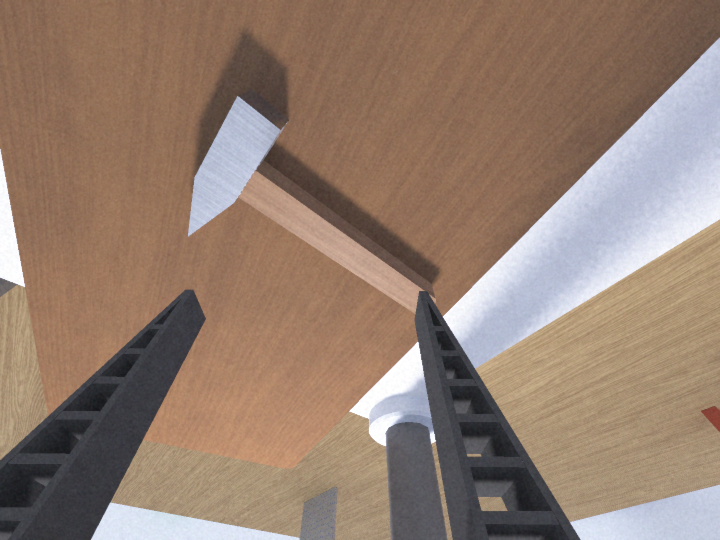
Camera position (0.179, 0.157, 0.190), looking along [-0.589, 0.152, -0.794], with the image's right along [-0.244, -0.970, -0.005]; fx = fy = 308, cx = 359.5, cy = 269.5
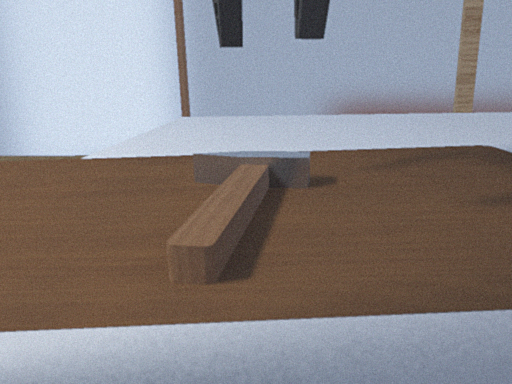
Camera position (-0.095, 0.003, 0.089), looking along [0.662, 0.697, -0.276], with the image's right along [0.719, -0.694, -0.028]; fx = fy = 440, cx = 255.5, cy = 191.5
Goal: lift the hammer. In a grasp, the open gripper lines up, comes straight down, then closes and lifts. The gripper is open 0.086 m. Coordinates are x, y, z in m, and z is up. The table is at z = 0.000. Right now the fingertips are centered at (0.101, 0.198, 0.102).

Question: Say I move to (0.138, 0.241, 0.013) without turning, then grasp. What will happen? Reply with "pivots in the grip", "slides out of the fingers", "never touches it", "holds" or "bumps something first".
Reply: holds
